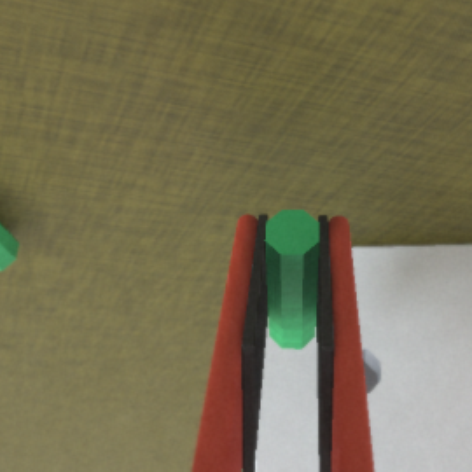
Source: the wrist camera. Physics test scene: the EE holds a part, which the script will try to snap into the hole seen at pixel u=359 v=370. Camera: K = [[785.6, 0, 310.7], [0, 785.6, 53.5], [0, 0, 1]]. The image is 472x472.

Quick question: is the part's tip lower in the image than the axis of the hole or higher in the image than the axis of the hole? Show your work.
Tip at (292, 327), hole at (359, 370)
Gap along the axis ≈ 27.8 mm
Pushed straight in, it lands at (295, 361)
Its miss has a component of 9.4 px up in the image
Scale that way ≈ 4.49 px/mm
Offset = 9.4 / 4.49 = 2.1 mm
=> higher

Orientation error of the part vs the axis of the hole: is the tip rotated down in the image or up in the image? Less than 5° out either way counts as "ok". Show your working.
Tip at (292, 327)
30 mm back along its center line: (292, 241)
If it were straight, that would be at (287, 277)
The difference has a component of 37.8 px up in the image
At about 5.49 px/mm, that's 37.8 / 5.49 = 6.9 mm
Its back end leans asin(6.9 / 30) = 13° that way, so its tip points down in the image
=> down
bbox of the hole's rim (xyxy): [337, 348, 381, 393]
